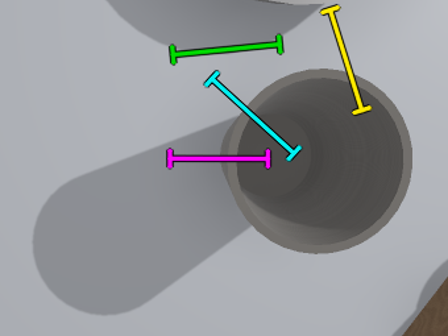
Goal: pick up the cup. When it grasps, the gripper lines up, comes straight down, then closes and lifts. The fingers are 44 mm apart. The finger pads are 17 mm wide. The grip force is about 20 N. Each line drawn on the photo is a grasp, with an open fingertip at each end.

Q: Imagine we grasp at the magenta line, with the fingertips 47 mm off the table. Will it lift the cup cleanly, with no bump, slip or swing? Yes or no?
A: Yes
